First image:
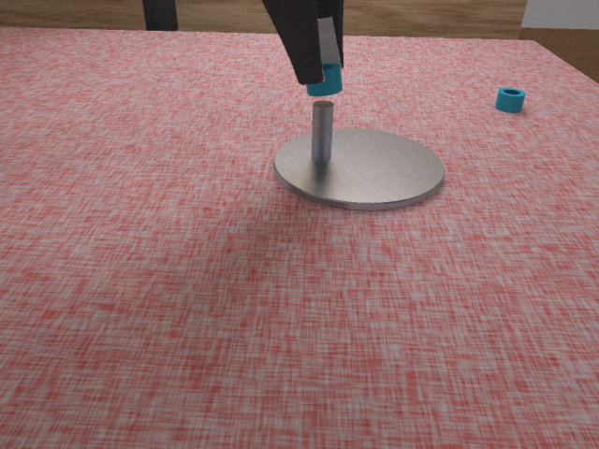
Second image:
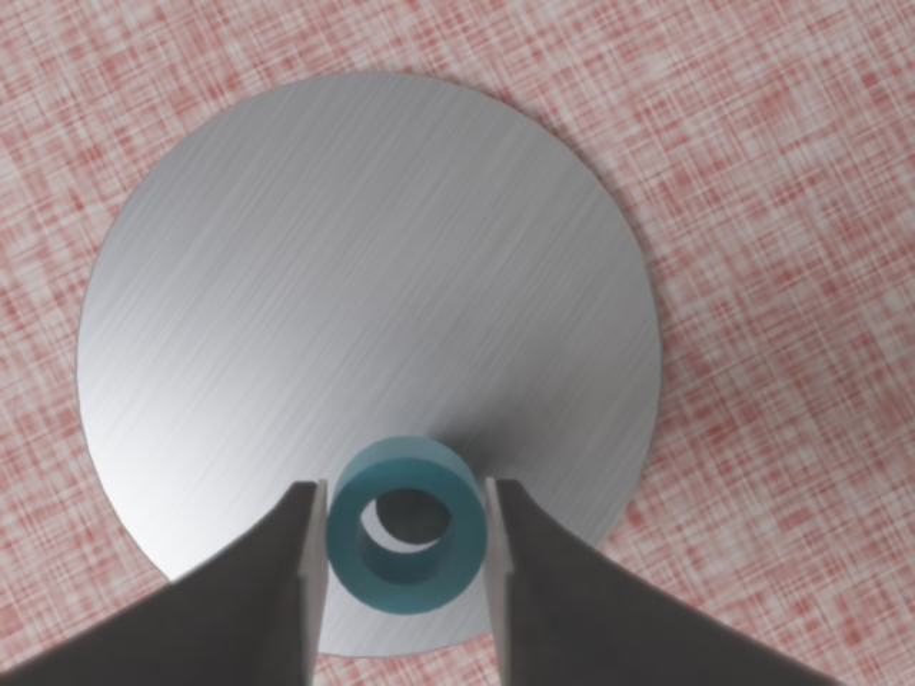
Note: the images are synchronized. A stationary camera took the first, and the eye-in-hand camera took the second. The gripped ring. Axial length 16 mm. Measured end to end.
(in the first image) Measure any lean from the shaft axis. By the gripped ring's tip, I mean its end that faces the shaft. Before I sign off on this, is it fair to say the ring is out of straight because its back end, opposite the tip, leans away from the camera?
Yes

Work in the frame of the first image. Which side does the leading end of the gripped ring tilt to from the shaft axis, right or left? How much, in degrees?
9° right

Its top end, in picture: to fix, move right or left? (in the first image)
right

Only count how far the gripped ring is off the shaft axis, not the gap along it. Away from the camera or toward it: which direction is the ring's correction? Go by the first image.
Toward the camera.
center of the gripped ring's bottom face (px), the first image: [324, 91]
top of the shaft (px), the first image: [323, 103]
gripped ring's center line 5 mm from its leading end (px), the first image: [324, 84]
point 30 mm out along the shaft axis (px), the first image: [325, 59]
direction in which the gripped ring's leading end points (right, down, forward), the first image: [0.14, 0.86, 0.48]
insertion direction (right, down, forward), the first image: [-0.02, 0.84, 0.54]
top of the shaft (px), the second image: [417, 502]
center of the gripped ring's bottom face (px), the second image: [406, 508]
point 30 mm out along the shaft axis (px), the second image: [415, 523]
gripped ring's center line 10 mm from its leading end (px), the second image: [406, 525]
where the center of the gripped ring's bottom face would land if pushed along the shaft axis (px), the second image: [407, 502]
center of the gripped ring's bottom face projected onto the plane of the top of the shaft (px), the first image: [324, 103]
